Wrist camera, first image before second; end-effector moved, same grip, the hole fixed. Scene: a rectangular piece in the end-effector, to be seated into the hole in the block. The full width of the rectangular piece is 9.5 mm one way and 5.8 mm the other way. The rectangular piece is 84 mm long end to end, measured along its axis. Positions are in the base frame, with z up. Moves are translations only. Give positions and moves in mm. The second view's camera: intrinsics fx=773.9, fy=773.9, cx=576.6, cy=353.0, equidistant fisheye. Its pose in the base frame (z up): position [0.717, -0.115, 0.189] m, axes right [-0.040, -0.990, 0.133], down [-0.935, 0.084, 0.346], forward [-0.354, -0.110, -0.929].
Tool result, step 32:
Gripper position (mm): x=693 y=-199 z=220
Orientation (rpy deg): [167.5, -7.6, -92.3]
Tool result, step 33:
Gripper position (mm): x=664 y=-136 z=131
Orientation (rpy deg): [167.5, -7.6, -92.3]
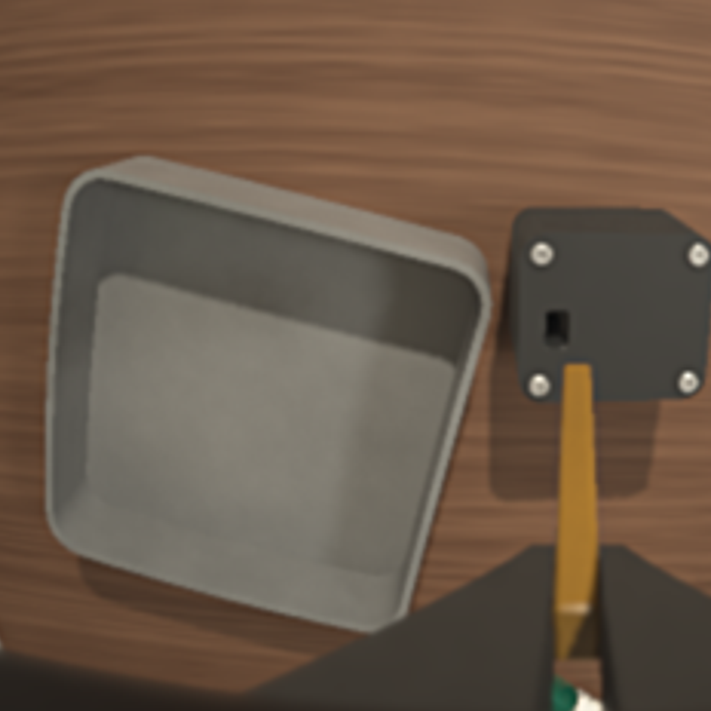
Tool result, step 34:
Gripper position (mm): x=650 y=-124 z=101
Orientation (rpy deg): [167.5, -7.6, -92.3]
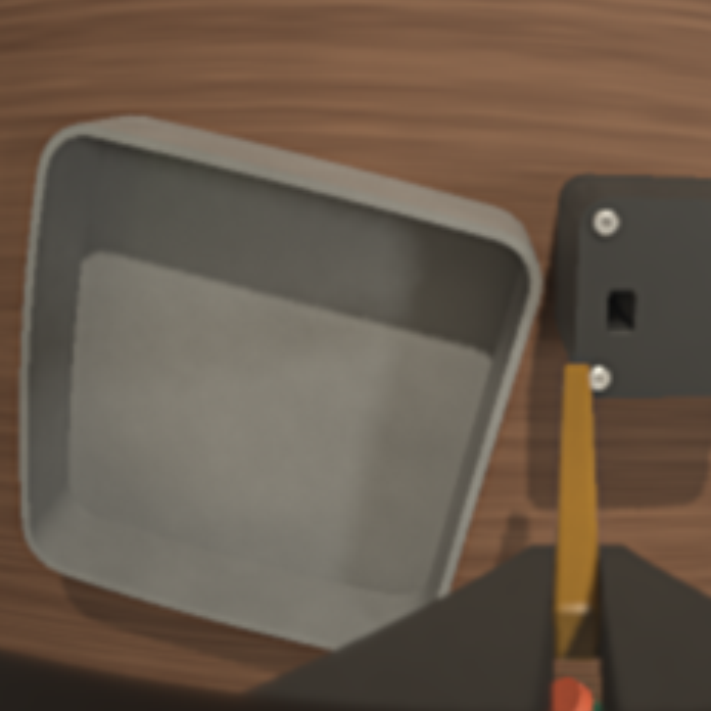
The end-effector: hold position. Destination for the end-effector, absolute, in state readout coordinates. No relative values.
x=650 y=-124 z=101
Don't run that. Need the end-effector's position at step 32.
x=693 y=-199 z=220
